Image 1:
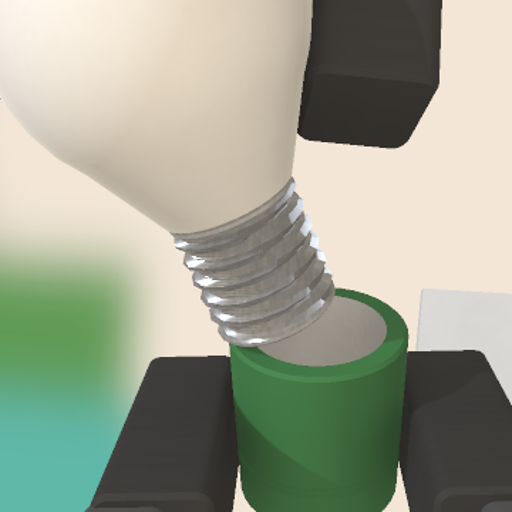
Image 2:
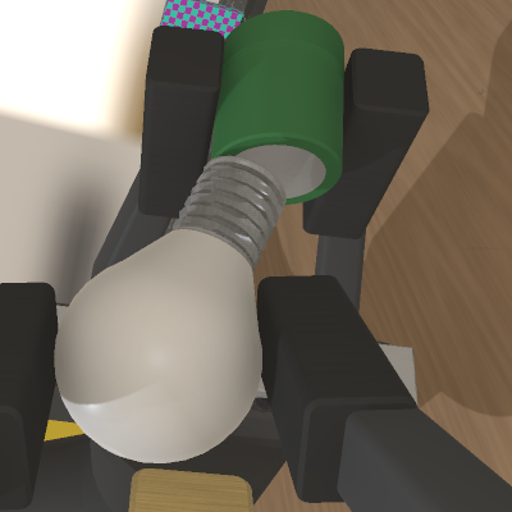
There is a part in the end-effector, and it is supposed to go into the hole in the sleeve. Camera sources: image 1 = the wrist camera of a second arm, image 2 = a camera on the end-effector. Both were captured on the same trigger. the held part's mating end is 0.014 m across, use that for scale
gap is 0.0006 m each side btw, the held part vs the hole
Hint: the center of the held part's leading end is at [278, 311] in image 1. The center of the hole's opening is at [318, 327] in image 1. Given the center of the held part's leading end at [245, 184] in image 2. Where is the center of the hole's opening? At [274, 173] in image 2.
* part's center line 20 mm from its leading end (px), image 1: [200, 138]
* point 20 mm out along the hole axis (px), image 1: [317, 147]
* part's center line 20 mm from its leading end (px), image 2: [191, 292]
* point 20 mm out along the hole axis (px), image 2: [268, 293]
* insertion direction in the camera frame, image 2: [0.11, -0.94, 0.33]
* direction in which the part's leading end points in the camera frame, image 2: [0.44, -0.85, 0.30]
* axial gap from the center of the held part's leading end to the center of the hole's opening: 2.3 mm
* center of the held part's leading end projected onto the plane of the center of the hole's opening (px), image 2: [246, 171]
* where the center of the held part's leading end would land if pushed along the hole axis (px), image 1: [278, 329]

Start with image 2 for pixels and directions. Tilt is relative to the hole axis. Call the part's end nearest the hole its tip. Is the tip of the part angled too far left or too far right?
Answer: Too far right

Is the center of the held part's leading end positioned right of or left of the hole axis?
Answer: left

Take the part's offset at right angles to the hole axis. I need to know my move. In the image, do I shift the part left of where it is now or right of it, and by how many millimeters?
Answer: Right of it, 4.3 mm

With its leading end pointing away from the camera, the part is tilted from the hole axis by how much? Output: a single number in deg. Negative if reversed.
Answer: +3

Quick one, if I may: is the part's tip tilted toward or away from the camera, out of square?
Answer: Away
